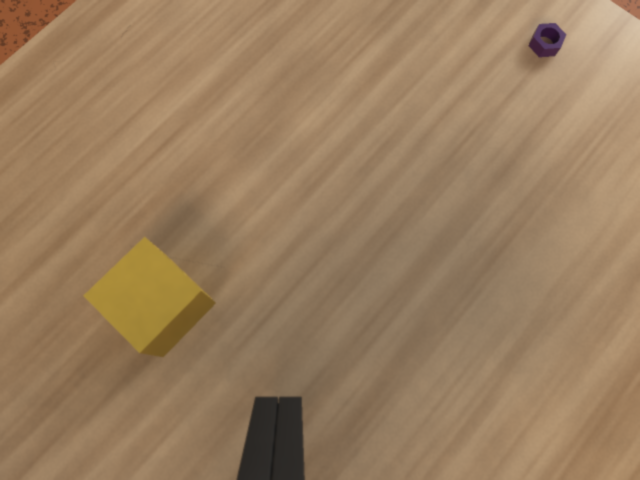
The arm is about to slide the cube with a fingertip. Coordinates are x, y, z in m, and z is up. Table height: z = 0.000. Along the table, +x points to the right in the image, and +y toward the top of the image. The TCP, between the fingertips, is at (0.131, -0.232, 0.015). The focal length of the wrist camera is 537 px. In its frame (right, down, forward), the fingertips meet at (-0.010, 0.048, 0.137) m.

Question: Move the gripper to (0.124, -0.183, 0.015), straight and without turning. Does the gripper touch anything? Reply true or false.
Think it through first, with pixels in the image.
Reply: Path of the gripper's tip: (279, 426) to (260, 240)
Height above the table: 0.015 m to 0.015 m
Nothing is in the way.
Answer: false

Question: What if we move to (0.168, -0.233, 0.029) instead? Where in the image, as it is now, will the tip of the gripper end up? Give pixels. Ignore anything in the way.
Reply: (437, 437)
